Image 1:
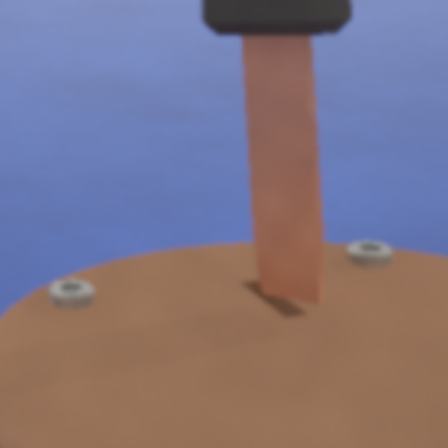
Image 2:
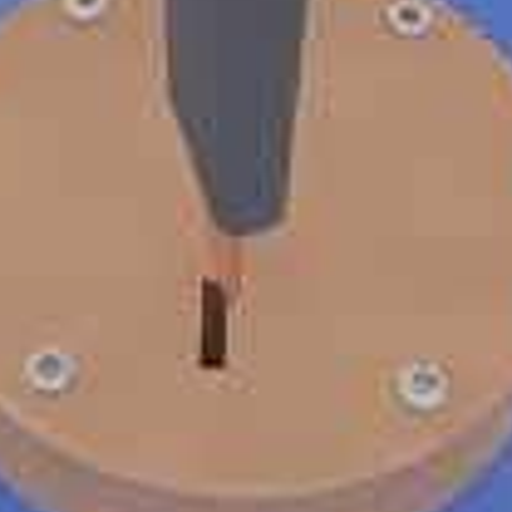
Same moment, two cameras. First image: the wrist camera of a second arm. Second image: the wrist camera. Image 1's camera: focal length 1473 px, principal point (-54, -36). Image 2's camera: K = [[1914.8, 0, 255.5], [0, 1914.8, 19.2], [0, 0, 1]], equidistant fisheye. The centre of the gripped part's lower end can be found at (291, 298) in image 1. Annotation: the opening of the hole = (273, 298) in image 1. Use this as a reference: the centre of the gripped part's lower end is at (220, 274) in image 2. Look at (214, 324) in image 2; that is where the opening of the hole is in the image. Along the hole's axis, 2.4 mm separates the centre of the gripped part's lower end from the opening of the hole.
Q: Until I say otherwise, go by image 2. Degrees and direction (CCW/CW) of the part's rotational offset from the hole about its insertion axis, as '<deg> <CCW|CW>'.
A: 20 CCW
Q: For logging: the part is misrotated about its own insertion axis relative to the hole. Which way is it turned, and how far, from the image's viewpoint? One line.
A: counterclockwise 20 degrees
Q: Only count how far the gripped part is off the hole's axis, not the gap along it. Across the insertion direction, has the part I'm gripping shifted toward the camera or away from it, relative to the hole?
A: It has shifted away from the camera.
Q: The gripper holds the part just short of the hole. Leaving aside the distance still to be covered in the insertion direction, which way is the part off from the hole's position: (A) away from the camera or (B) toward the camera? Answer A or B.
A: A
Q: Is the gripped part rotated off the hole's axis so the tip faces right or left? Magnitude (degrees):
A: 1 deg right
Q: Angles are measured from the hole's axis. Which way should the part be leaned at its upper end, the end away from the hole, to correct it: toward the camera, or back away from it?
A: Back away from it
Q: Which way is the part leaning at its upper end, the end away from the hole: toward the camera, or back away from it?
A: Toward the camera
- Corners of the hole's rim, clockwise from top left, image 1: (240, 282), (261, 279), (308, 314), (286, 317)
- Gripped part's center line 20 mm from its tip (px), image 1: (282, 154)
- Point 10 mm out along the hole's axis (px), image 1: (273, 231)
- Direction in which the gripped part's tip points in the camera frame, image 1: [0.06, 1.00, -0.01]
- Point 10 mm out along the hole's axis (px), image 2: (216, 284)
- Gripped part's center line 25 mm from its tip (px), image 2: (223, 195)
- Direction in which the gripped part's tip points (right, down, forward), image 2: [-0.03, 0.50, 0.87]
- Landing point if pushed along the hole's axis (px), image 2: (220, 283)
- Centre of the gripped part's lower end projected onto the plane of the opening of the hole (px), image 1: (291, 315)
